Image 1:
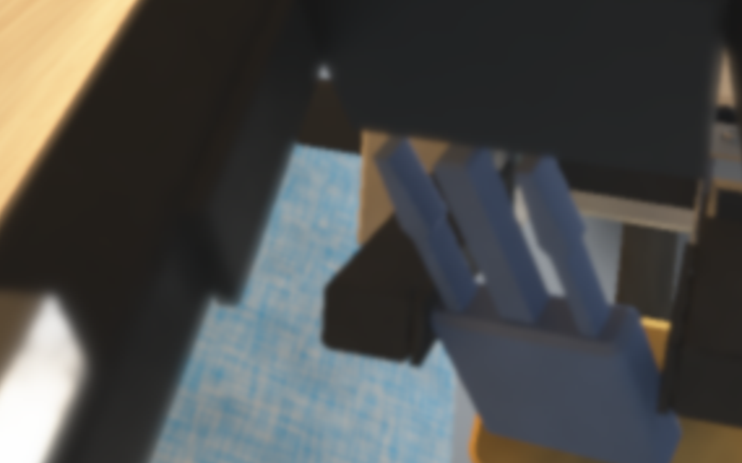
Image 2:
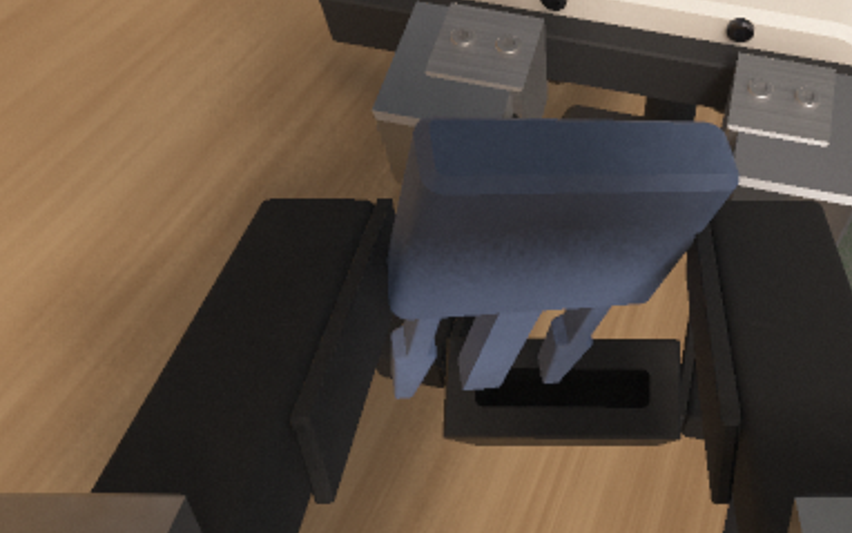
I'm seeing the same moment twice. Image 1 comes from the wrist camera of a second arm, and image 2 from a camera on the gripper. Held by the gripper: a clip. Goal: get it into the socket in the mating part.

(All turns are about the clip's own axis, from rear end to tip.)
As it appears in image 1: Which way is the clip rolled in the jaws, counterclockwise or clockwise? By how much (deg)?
13 deg clockwise

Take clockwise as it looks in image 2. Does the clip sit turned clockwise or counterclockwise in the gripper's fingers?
Counterclockwise
